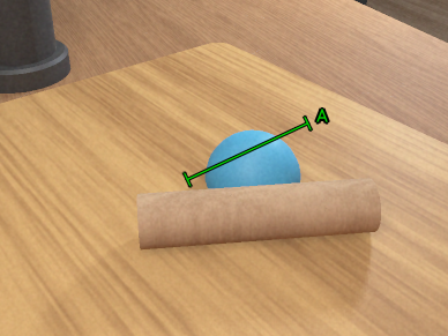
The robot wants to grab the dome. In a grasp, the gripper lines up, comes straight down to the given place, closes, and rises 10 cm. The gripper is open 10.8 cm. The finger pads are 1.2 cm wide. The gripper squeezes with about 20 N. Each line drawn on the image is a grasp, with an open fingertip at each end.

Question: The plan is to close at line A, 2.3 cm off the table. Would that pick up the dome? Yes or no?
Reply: No
